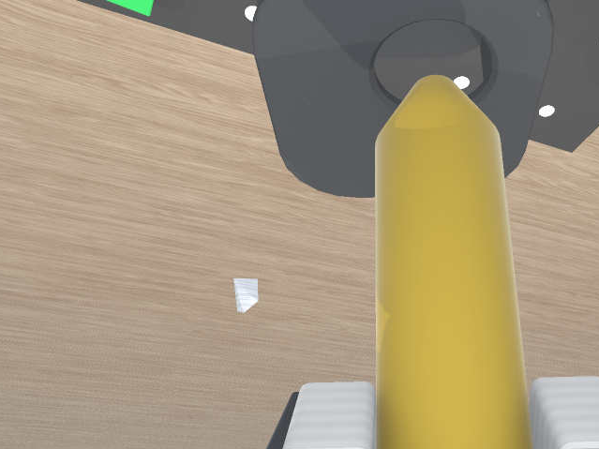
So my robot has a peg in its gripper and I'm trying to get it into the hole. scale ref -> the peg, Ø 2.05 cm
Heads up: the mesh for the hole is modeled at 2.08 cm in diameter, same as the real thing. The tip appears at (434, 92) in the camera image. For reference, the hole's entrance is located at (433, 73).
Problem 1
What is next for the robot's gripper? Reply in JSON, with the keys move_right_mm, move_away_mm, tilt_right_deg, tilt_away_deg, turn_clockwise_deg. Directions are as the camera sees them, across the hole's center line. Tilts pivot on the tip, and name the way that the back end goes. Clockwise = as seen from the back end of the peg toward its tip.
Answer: {"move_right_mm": 0.0, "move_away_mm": 0.0, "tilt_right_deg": 0, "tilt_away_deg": 0, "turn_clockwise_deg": 0}
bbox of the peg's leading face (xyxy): [411, 74, 457, 108]
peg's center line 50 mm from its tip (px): (449, 365)
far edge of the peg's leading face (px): (435, 108)
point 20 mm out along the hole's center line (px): (438, 166)
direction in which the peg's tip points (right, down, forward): [-0.03, -0.91, 0.41]
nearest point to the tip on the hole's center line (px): (434, 92)
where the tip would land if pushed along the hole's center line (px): (433, 73)
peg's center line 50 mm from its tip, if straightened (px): (449, 364)
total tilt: 0 degrees
